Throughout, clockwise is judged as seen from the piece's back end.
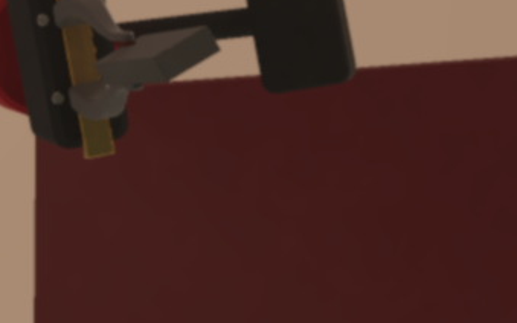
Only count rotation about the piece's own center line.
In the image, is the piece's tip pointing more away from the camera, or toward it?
Toward

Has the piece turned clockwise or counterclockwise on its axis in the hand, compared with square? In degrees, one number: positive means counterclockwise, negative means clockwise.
-19

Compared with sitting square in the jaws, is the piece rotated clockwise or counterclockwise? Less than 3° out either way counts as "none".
Clockwise
